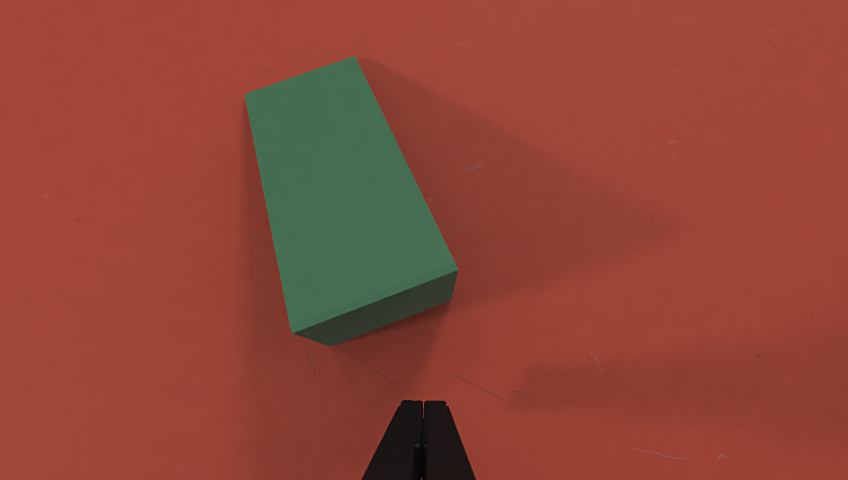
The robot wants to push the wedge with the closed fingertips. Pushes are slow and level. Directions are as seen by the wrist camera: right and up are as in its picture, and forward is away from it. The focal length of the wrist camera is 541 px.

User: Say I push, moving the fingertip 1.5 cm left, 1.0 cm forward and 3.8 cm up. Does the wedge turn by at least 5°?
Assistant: No

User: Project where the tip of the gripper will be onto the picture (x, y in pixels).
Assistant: [371, 280]

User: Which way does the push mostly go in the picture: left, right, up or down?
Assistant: up

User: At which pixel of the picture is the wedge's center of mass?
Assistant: [350, 215]
